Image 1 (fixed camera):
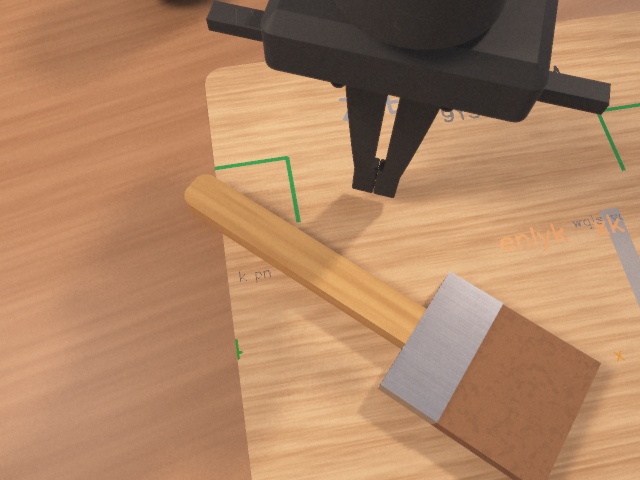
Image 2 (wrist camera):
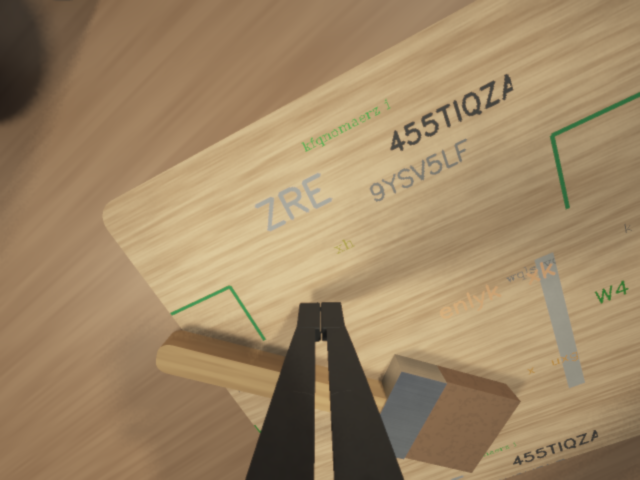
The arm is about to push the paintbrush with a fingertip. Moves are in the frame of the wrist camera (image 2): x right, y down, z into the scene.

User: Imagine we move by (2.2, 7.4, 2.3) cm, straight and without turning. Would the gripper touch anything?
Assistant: Yes.

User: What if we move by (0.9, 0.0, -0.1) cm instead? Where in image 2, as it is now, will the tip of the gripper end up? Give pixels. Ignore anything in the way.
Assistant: (339, 308)
